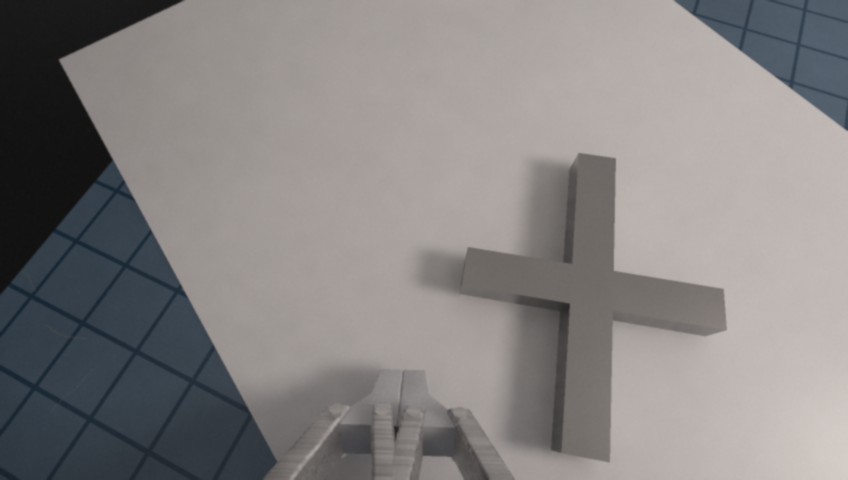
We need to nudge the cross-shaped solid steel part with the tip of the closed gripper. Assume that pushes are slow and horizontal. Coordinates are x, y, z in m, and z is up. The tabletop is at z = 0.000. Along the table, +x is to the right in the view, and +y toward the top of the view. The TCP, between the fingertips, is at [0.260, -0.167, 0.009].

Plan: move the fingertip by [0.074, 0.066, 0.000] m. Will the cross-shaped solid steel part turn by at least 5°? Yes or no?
Yes

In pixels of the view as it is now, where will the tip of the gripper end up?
[575, 225]

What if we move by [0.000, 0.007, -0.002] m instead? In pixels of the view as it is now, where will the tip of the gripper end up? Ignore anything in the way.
[403, 365]

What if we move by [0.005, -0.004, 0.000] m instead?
[417, 395]
